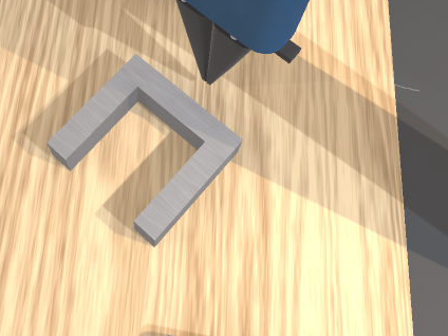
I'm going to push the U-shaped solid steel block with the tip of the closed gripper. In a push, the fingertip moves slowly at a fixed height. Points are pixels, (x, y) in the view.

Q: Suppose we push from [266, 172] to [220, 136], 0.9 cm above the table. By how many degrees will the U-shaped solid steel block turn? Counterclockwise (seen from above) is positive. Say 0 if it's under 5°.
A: 10
